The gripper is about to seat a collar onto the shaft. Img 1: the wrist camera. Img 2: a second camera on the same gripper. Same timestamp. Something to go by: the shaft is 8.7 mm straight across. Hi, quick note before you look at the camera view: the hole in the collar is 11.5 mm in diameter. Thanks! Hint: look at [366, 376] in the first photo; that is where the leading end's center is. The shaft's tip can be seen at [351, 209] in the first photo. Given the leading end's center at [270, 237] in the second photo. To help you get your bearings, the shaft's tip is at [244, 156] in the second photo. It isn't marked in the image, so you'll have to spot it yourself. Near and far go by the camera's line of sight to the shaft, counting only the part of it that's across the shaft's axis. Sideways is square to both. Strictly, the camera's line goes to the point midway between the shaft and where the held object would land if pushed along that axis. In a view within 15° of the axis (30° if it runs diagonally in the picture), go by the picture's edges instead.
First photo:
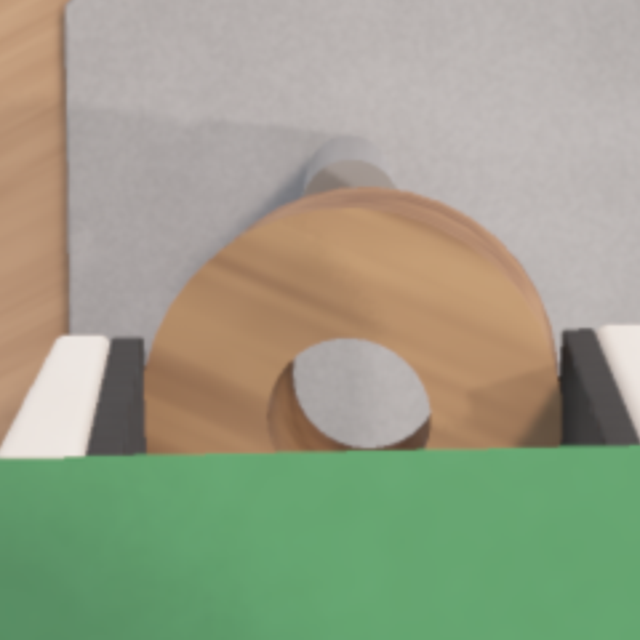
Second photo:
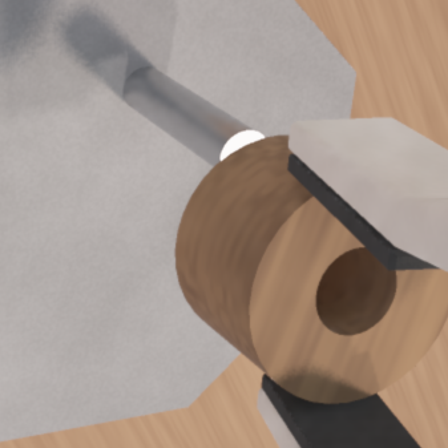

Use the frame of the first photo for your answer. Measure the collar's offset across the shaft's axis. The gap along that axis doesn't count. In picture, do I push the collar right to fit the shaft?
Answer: No

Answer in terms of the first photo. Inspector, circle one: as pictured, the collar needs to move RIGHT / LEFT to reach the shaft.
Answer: Left

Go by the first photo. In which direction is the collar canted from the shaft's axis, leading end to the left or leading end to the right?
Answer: Right

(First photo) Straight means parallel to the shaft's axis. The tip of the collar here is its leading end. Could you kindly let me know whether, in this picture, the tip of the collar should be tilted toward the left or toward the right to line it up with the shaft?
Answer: The tip should be tilted toward the left.

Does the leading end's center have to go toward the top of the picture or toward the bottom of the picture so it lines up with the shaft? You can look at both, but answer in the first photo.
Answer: Up

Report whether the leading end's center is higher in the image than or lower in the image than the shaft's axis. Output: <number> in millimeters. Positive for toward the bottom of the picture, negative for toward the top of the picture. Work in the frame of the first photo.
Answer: 10.8
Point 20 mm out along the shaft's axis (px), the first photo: [353, 238]
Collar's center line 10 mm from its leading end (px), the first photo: [355, 403]
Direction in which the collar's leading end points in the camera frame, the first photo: [0.12, -0.21, 0.97]
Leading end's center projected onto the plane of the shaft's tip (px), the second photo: [183, 170]
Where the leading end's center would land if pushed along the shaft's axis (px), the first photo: [363, 330]
